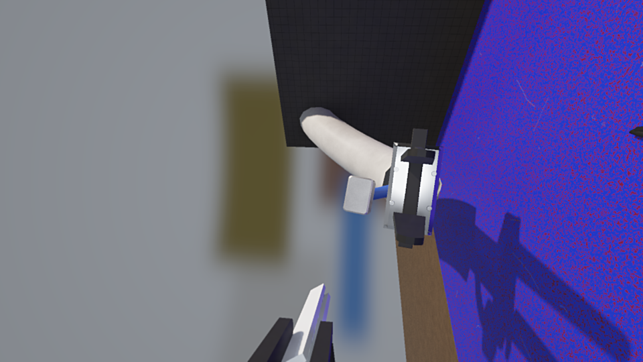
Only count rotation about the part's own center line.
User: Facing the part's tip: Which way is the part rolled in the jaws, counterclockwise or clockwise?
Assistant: clockwise
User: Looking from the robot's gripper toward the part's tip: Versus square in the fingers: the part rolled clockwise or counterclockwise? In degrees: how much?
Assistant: counterclockwise, 31.4°
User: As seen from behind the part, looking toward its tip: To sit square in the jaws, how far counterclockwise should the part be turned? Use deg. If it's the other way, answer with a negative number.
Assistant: -31.4
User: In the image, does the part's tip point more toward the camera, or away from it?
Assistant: away
